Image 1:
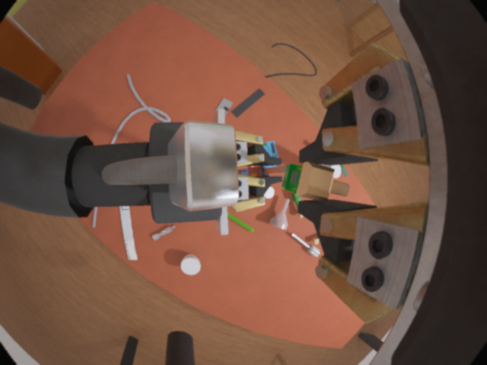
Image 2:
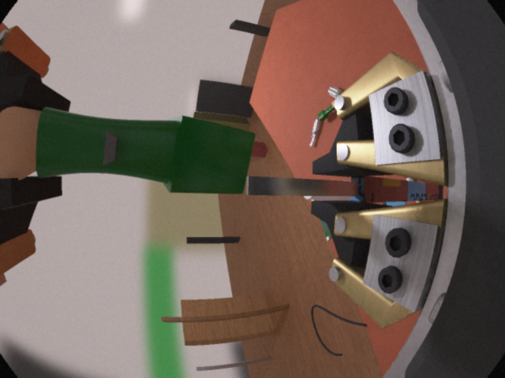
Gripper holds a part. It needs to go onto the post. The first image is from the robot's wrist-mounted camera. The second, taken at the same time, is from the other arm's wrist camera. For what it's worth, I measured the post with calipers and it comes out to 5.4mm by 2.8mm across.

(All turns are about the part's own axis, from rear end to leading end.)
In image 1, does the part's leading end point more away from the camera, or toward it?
Away
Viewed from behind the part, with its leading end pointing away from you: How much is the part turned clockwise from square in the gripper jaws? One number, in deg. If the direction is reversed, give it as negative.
12
